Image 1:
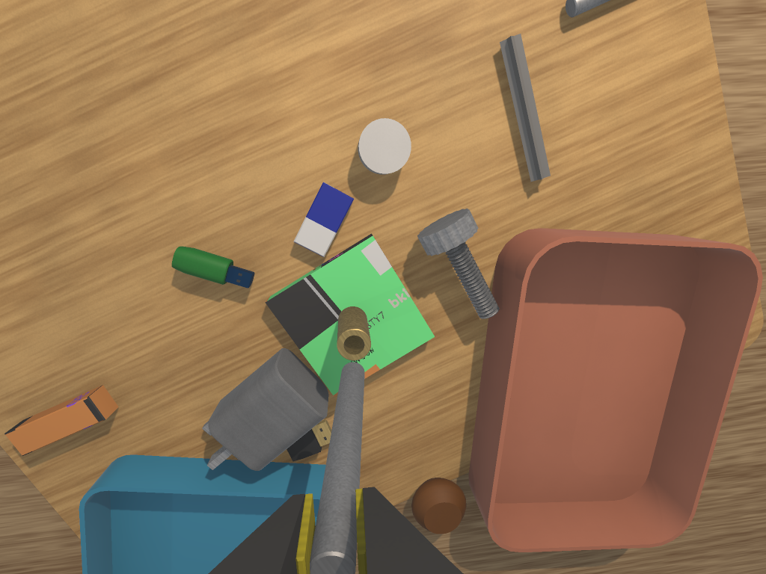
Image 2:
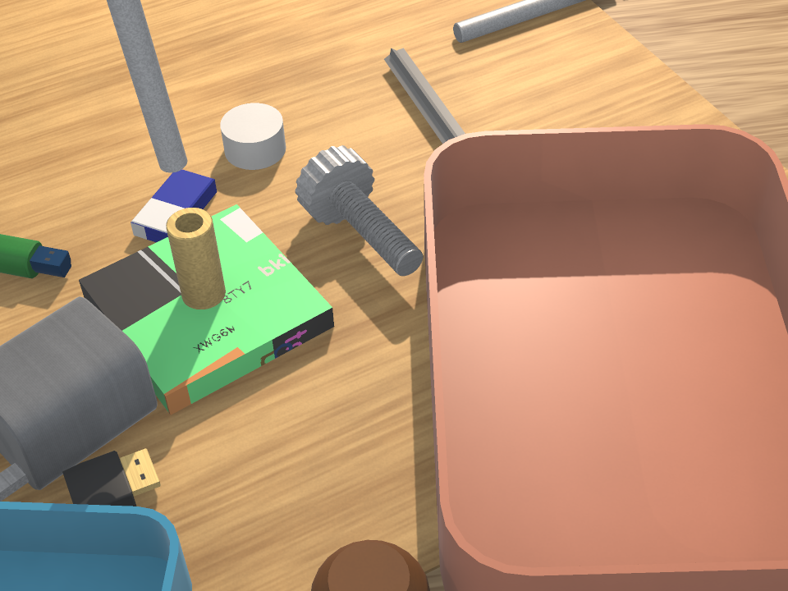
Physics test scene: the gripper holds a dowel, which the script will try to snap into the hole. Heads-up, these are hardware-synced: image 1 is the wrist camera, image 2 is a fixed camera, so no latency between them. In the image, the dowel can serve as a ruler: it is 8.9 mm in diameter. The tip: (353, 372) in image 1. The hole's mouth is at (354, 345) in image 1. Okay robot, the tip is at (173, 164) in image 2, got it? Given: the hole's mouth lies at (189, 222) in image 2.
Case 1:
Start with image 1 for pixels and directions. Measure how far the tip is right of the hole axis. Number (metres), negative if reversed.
-0.0010

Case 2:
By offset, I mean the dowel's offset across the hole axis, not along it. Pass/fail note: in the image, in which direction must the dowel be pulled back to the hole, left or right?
Right

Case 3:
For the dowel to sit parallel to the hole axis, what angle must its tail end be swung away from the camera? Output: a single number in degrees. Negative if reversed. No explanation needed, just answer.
-1

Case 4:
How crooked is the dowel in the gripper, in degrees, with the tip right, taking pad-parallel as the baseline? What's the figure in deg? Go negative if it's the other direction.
4

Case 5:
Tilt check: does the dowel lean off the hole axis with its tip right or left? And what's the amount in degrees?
Right, 4°

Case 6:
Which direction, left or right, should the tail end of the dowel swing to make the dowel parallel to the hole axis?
Right

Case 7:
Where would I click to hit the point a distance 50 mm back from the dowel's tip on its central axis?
(343, 459)

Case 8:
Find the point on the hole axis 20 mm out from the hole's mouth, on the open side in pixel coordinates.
(355, 364)

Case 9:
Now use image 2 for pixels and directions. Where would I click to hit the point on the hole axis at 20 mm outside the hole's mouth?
(179, 177)

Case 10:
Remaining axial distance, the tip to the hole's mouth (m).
0.0261 m

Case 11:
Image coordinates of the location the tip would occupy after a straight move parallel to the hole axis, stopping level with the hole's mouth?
(186, 223)

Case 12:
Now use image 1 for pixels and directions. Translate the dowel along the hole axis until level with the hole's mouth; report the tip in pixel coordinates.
(352, 346)

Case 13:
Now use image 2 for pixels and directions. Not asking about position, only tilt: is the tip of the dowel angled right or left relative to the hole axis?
Right
